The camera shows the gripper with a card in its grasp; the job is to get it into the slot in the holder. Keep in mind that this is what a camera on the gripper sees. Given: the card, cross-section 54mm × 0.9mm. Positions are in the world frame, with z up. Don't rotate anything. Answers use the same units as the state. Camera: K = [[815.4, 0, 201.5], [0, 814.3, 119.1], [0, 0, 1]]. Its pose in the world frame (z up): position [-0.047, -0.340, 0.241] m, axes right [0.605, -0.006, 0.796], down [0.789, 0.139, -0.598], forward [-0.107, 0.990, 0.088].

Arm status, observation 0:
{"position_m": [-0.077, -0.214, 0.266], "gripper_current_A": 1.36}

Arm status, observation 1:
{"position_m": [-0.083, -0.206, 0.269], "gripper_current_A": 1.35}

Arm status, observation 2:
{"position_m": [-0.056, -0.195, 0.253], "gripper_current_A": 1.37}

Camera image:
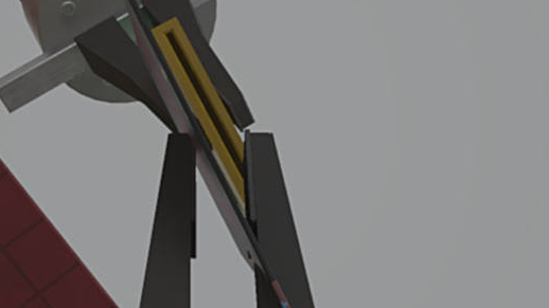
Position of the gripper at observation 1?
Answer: [-0.083, -0.206, 0.269]
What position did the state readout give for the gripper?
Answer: [-0.056, -0.195, 0.253]
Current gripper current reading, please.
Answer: 1.37 A
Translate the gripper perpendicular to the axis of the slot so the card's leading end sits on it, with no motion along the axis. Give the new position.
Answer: [-0.057, -0.196, 0.262]
